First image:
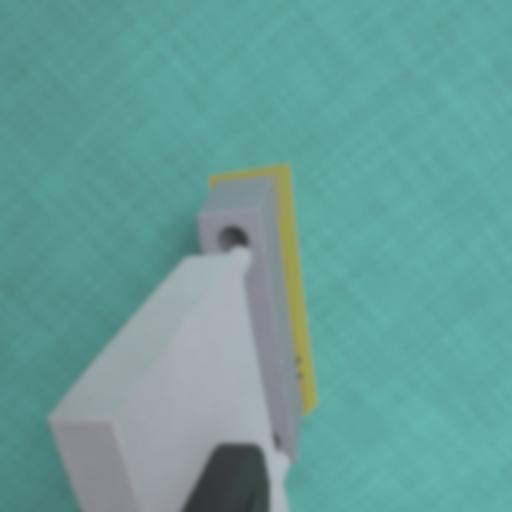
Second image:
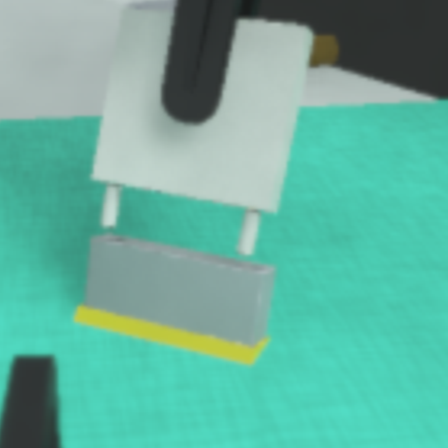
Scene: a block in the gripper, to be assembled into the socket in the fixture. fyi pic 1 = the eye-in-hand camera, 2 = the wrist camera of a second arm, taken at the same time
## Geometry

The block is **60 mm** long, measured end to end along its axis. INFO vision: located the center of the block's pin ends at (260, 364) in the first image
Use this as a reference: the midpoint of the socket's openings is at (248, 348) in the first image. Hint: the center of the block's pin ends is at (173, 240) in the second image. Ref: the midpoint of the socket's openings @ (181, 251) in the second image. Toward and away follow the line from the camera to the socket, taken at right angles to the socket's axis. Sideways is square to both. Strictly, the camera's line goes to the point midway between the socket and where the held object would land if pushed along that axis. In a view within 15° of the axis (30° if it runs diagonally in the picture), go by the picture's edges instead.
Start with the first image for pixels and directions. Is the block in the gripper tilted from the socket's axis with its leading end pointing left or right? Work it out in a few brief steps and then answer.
Leading end at (260, 364)
20 mm back along its center line: (228, 424)
If it were straight, that would be at (248, 424)
The difference has a component of 18.7 px left
At about 6.18 px/mm, that's 18.7 / 6.18 = 3.0 mm
Its back end leans asin(3.0 / 20) = 9° that way, so its leading end points right
Answer: right
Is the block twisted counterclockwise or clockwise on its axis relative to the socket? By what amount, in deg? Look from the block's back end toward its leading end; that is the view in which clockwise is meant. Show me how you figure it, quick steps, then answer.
Across its leading end, its midline runs from (249, 365) to (271, 364)
Matched to the socket, that would run from (249, 364) to (271, 364)
So it's rolled about 1° counterclockwise
Answer: 1° counterclockwise
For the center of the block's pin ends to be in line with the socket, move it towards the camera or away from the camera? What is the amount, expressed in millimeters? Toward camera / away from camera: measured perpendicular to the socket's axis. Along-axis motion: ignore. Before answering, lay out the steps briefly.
The first image: leading end at (260, 364), socket at (248, 348)
The second image: leading end at (173, 240), socket at (181, 251)
Let g be the gap along the axis, d the offset away from the first image's camera, and s the offset to the right in the first image
s ≈ 2.8 mm
In the first image it looks 2.3 mm out along the axis: 0.47 g + 0.88 d - 0.02 s = 2.3
In the second image it looks 2.8 mm out along the axis: 0.98 g + 0.13 d - 0.15 s = 2.8
Solving: g = 3.2 mm, d = 1.0 mm
Answer: 1.0 mm towards
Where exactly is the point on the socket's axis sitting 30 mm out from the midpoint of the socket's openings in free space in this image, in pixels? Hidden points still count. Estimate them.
(226, 439)
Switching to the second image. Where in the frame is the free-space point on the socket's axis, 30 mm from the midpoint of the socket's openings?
(194, 144)
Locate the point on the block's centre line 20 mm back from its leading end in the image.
(187, 169)
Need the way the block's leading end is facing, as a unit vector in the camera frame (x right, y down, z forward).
[-0.18, 0.97, 0.14]
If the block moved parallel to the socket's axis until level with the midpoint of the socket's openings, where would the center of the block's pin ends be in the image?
(172, 251)
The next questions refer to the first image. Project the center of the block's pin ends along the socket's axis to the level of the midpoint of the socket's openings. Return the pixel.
(262, 356)
